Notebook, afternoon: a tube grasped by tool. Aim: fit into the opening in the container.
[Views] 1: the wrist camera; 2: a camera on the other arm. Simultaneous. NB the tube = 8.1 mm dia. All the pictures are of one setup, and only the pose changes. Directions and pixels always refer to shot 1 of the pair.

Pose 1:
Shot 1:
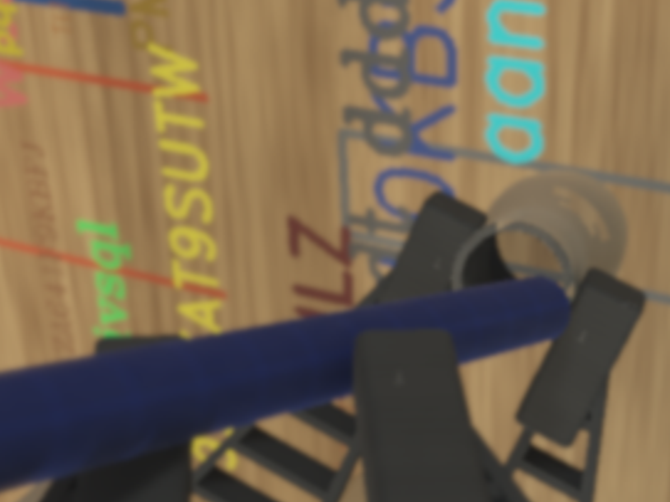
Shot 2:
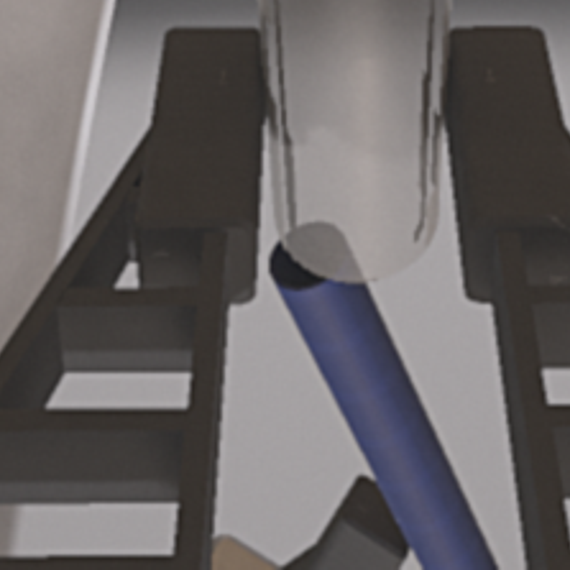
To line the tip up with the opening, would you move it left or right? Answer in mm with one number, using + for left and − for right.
4

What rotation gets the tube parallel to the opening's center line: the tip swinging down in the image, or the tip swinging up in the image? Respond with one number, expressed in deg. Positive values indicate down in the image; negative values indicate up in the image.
-1

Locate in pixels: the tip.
x=539, y=308

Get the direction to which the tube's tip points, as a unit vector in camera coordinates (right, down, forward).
[0.58, 0.02, 0.82]

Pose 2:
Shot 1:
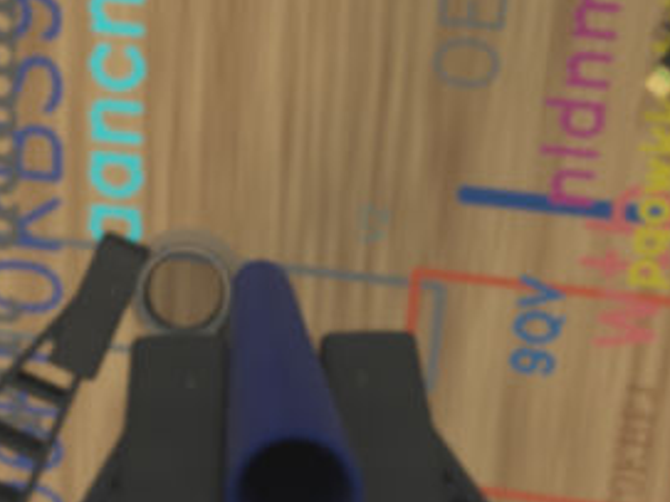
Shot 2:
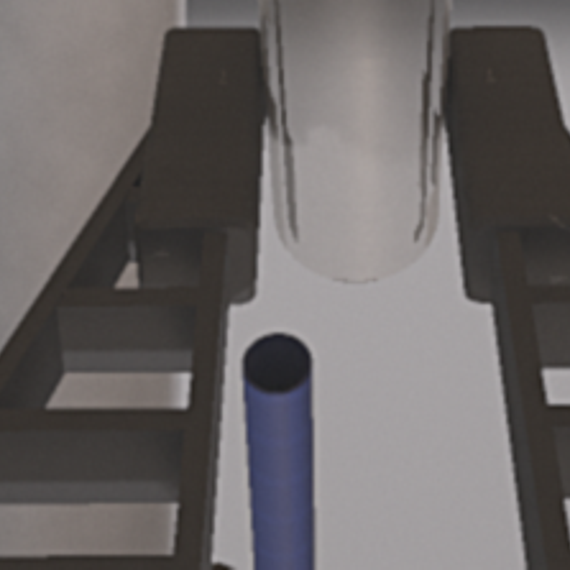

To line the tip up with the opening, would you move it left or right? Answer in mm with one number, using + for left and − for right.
10

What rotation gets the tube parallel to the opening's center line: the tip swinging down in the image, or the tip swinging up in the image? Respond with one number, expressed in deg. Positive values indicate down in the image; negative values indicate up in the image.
6

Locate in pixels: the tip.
x=261, y=290

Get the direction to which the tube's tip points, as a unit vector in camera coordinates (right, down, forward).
[-0.01, 0.00, 1.00]

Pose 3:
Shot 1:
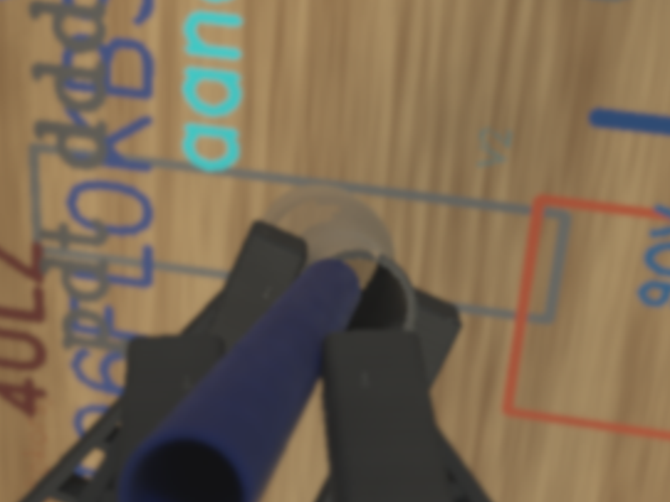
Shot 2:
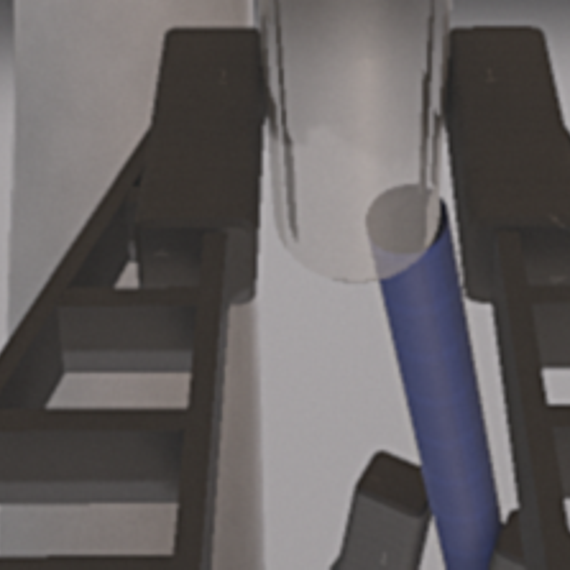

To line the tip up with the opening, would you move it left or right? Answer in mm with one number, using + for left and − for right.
-4

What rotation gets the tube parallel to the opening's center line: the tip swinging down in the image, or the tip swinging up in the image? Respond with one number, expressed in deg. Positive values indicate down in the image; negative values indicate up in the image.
0

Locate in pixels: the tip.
x=329, y=289

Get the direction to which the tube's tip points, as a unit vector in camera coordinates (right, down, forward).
[0.14, 0.00, 0.99]

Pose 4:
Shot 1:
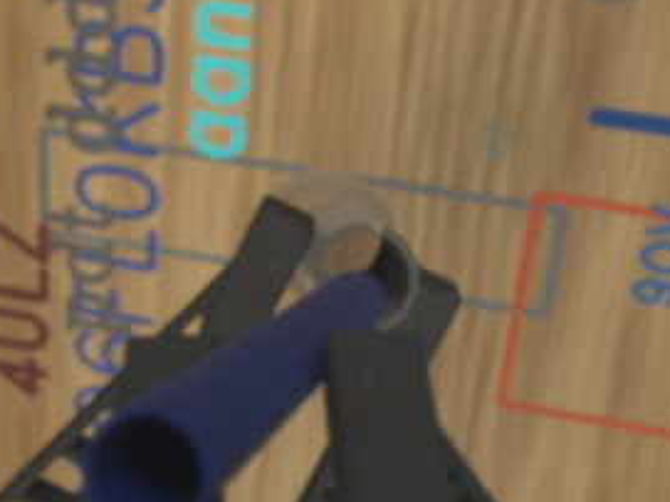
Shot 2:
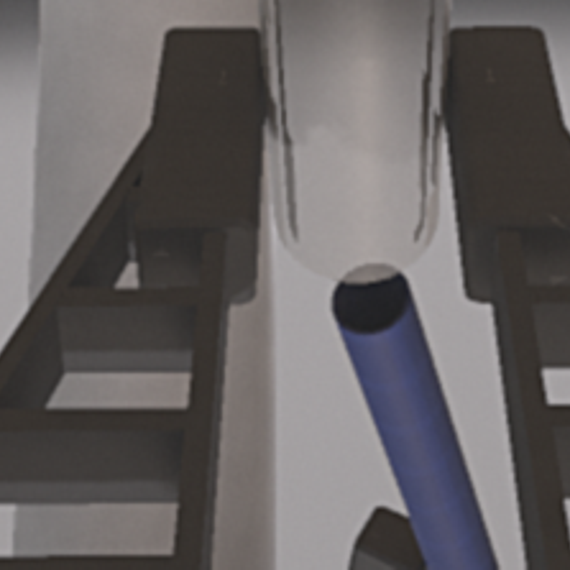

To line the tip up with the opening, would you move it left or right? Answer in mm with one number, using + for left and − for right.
-2

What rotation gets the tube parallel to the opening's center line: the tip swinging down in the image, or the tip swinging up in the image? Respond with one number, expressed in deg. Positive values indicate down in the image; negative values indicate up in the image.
-1

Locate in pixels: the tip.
x=355, y=301

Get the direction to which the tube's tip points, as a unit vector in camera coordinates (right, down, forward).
[0.20, 0.02, 0.98]

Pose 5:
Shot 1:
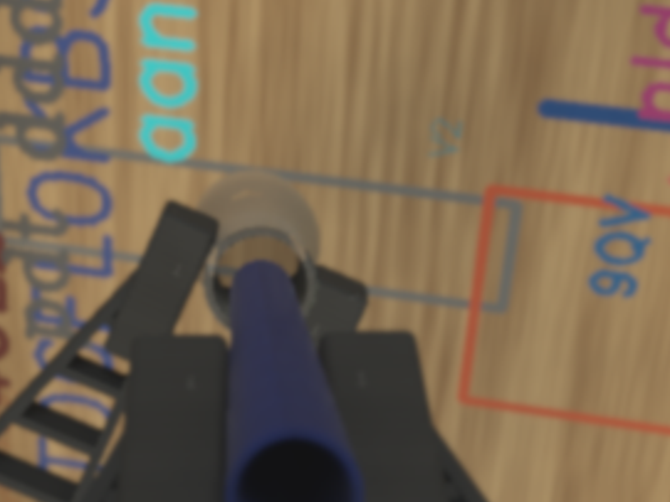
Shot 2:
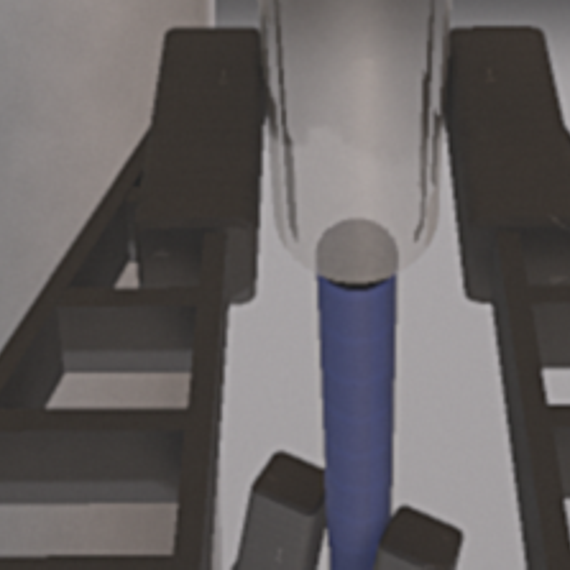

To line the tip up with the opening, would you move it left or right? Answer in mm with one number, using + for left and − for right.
0

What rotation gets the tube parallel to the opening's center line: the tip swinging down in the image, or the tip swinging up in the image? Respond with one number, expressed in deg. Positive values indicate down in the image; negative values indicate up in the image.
0

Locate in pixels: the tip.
x=261, y=290

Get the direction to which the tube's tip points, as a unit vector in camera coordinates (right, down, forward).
[-0.01, 0.00, 1.00]
